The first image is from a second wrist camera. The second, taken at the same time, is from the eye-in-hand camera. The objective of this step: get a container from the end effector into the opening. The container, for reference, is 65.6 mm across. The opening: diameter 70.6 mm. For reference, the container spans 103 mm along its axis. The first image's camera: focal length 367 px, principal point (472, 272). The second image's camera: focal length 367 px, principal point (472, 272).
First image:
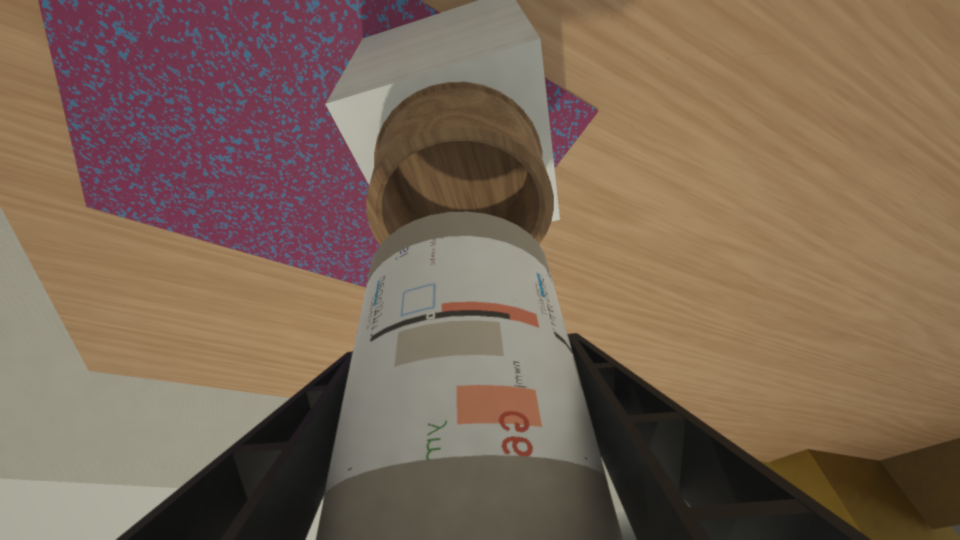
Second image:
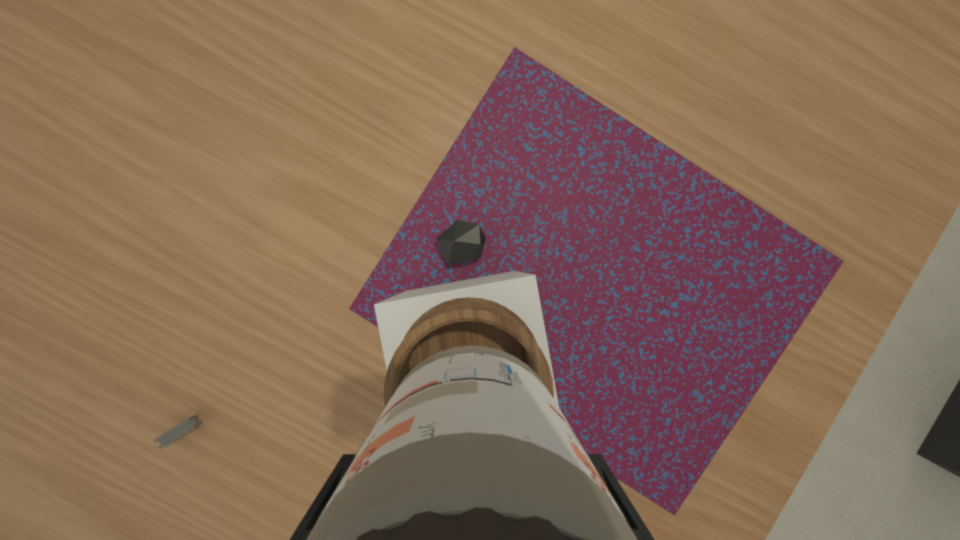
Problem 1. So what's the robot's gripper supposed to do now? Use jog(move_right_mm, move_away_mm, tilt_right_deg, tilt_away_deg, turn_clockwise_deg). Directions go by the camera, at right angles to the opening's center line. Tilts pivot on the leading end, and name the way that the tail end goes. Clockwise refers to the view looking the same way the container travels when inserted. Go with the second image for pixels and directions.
jog(-1.6, -0.1, 0, 0, 0)
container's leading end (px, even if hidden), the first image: (459, 279)
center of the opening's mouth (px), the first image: (461, 217)
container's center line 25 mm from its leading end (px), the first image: (461, 335)
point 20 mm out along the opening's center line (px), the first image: (462, 248)
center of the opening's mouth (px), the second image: (468, 394)
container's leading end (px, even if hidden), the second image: (472, 429)
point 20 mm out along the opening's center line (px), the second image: (468, 410)
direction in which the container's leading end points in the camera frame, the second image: [0.00, -0.03, 1.00]
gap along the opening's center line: 37 mm
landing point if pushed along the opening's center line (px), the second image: (472, 394)
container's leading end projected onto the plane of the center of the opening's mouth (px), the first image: (457, 218)
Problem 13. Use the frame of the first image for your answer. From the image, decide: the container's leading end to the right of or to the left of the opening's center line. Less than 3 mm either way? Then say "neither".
neither
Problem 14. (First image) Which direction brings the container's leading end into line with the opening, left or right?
right
